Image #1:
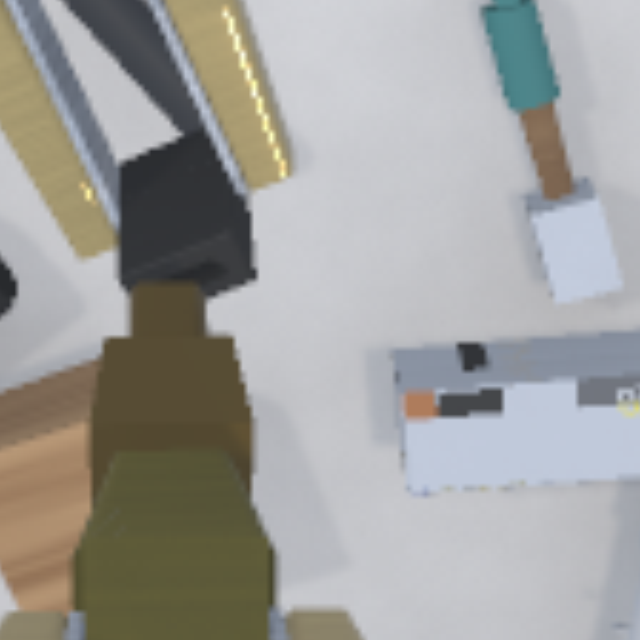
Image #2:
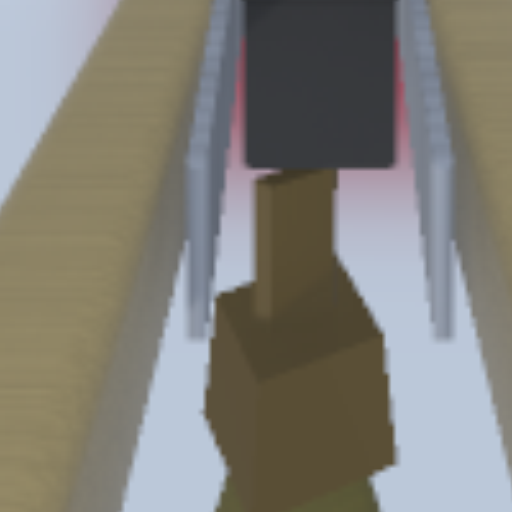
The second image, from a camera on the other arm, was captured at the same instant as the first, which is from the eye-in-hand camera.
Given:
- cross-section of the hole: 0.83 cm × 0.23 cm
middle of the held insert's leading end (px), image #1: (166, 288)
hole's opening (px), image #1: (186, 280)
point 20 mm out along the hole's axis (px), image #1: (190, 403)
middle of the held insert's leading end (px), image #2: (298, 170)
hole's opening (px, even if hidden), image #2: (320, 144)
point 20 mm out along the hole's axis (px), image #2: (320, 347)
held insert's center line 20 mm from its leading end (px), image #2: (298, 368)
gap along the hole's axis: 1.7 mm
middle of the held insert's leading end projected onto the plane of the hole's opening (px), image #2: (298, 152)
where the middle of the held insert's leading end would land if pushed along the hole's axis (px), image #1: (166, 279)
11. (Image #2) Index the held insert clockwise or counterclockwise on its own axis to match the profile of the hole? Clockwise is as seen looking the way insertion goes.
counterclockwise
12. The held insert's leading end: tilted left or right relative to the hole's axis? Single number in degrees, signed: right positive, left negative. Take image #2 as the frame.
0
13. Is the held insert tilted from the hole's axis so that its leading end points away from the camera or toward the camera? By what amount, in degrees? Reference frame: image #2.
toward, 2°
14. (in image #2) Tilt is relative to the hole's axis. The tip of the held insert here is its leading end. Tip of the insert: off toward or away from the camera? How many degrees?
Toward, 2°
